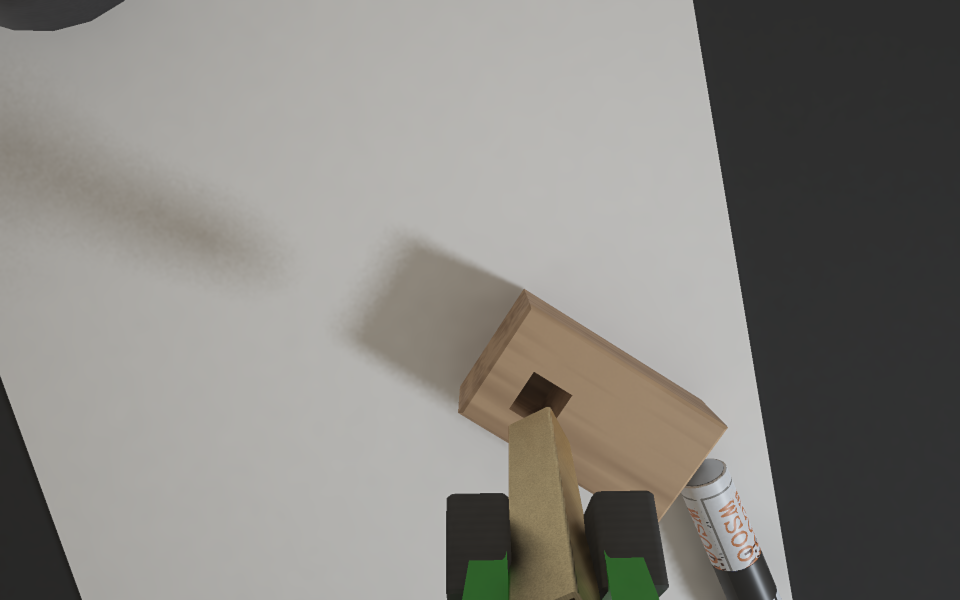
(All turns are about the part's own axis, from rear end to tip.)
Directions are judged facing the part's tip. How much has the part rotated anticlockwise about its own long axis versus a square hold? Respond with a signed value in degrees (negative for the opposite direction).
-28
